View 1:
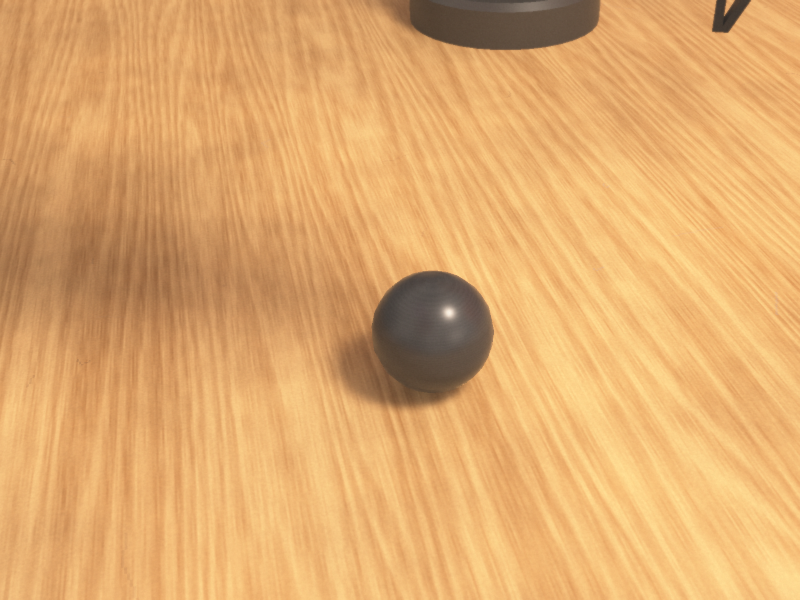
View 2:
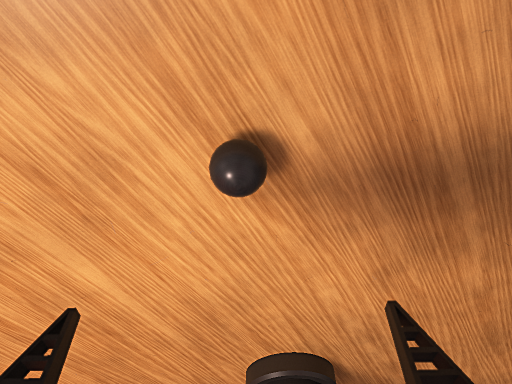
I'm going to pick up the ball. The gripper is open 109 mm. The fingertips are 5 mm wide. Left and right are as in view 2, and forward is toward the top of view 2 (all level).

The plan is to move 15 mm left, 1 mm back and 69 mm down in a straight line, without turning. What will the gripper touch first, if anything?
Nothing
